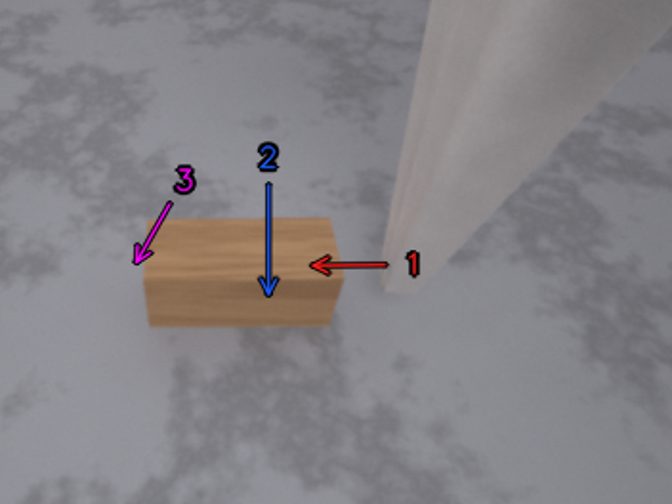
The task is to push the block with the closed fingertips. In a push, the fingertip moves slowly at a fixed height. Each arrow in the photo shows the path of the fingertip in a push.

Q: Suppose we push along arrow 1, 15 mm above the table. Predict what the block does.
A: It slides along with almost no turn.
